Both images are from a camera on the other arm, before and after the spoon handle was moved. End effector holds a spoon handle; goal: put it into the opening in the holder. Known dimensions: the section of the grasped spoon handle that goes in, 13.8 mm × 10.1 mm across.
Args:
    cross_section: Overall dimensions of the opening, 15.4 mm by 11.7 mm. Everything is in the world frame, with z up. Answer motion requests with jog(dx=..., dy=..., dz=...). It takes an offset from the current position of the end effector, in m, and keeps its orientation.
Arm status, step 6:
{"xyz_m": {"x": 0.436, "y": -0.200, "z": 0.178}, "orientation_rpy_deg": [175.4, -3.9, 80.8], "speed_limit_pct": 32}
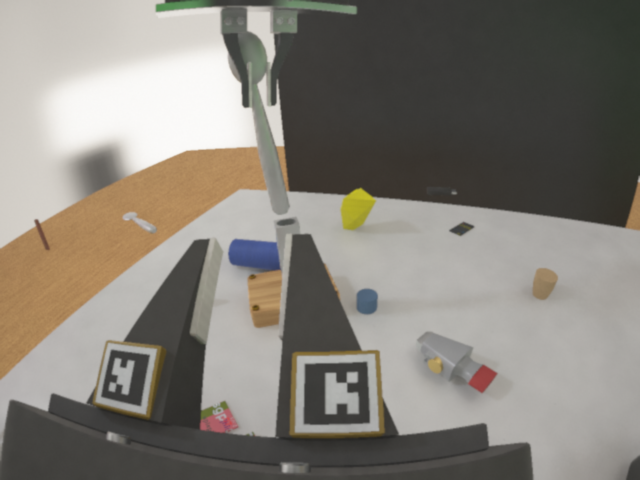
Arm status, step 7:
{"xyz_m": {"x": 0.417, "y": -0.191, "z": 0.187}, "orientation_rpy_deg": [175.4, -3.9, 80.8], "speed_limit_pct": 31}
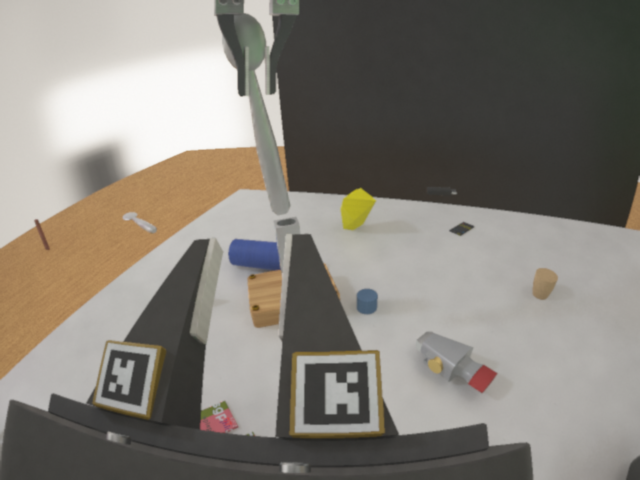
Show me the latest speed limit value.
31%
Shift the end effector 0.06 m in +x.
jog(dx=0.060, dy=0.000, dz=0.000)
